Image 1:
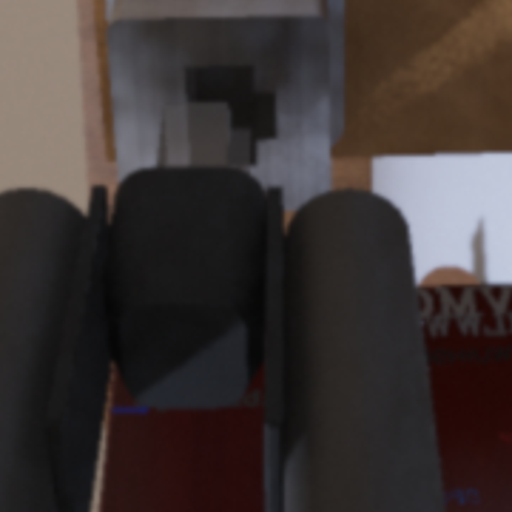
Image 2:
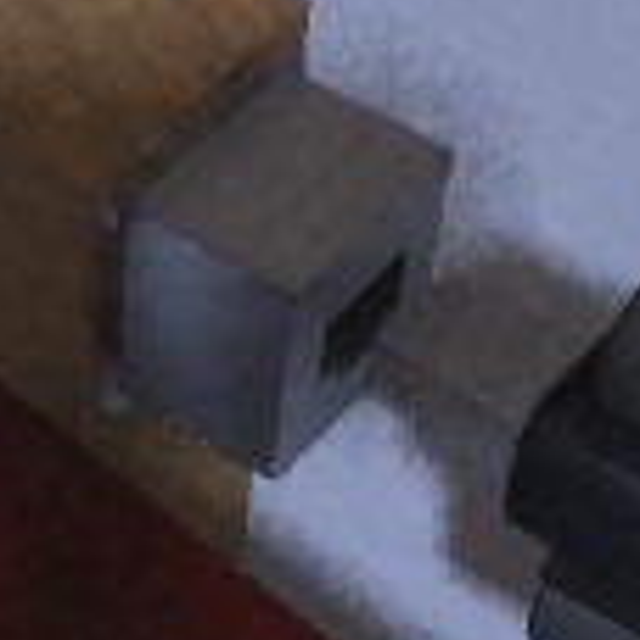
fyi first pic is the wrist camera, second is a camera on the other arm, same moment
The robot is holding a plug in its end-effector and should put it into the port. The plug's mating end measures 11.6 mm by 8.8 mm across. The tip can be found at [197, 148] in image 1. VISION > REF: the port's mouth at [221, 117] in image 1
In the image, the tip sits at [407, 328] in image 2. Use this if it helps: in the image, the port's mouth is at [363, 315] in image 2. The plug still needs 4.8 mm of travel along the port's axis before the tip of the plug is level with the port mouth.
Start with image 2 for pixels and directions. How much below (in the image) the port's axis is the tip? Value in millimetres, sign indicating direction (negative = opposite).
-0.8
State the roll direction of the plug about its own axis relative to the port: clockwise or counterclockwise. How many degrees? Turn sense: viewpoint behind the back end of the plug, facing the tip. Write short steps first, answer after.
Across its tip, its midline runs from [367, 366] to [447, 292]
Matched to the port, that would run from [367, 367] to [447, 291]
So it's rolled about 1° clockwise
So: Clockwise, 1 deg
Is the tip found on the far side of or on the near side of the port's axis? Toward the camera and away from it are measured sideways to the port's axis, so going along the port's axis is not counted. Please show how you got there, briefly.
Image 2: tip at [407, 328], port at [363, 315]
Image 1: tip at [197, 148], port at [221, 117]
Let g be the gap along the axis, d the offset away from image 2's camera, and s the offset downward in image 2
s ≈ -0.8 mm
In image 2 it looks 3.7 mm out along the axis: 0.95 g + 0.32 d = 3.7
In image 1 it looks 3.5 mm out along the axis: 0.49 g - 0.65 d + 0.58 s = 3.5
Solving: g = 4.7 mm, d = -2.5 mm
So: Near side
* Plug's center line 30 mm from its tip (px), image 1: [185, 331]
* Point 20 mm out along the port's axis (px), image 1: [213, 219]
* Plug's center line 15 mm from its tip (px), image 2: [560, 419]
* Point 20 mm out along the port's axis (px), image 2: [569, 427]
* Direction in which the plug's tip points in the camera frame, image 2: [-0.75, -0.48, 0.45]
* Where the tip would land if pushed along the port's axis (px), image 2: [359, 302]
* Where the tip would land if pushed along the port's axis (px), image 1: [199, 126]
